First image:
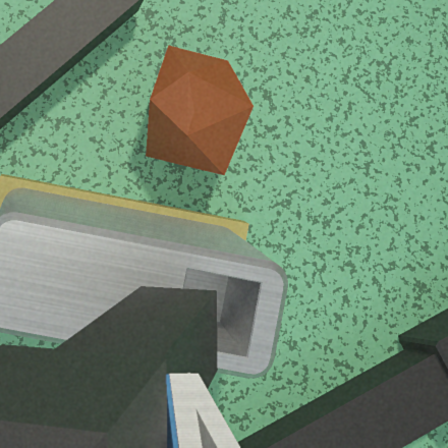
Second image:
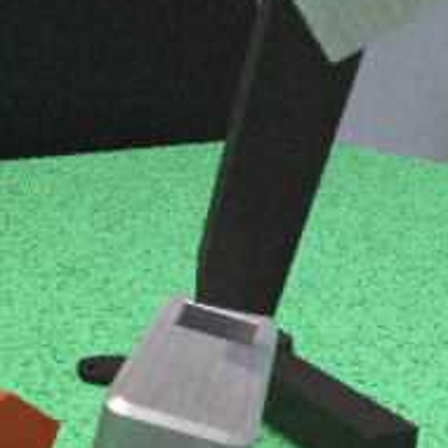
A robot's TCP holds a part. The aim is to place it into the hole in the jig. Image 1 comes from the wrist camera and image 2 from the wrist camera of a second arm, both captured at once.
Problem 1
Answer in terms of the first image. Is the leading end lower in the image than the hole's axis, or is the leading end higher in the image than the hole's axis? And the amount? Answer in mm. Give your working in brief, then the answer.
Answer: Leading end at [178, 327], hole at [217, 313]
Gap along the axis ≈ 13.5 mm
Pushed straight in, it lands at [169, 310]
Its miss has a component of 3.0 px toward the top of the picture
Scale that way ≈ 4.18 px/mm
Offset = 3.0 / 4.18 = 0.7 mm
Answer: higher, 0.7 mm

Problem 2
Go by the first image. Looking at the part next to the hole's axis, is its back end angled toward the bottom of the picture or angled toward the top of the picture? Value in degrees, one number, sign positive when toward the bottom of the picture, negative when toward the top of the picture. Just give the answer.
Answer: -3

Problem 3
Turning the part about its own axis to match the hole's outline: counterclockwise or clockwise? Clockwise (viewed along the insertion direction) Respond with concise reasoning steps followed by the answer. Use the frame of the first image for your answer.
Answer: Across its leading end, its midline runs from [141, 324] to [217, 330]
Matched to the hole, that would run from [141, 316] to [216, 338]
So it's rolled about 12° counterclockwise
Answer: clockwise

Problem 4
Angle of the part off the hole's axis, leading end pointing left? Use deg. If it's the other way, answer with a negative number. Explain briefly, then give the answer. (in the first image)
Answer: Leading end at [178, 327]
50 mm back along its center line: [120, 395]
If it were straight, that would be at [231, 419]
The difference has a component of 107.8 px left
At about 6.18 px/mm, that's 107.8 / 6.18 = 17.4 mm
Its back end leans asin(17.4 / 50) = 20° that way, so its leading end points right
Answer: -20

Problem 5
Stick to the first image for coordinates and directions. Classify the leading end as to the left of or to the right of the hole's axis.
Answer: left

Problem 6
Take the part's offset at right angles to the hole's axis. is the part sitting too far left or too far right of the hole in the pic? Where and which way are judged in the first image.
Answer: too far left

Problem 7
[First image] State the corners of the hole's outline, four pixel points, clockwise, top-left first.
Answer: [187, 269], [260, 283], [246, 357], [173, 343]

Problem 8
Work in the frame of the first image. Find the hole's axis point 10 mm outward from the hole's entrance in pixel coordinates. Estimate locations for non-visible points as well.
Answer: [226, 325]

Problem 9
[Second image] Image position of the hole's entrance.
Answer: [218, 323]

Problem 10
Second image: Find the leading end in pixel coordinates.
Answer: [234, 285]

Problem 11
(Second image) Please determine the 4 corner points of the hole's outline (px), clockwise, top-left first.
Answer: [186, 300], [258, 323], [252, 347], [174, 323]

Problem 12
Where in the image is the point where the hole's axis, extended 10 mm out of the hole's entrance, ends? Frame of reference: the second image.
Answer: [229, 284]

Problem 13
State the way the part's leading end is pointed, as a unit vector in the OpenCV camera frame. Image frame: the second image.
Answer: [-0.32, 0.68, 0.66]

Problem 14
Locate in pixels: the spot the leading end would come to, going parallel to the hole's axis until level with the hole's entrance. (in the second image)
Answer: [218, 341]
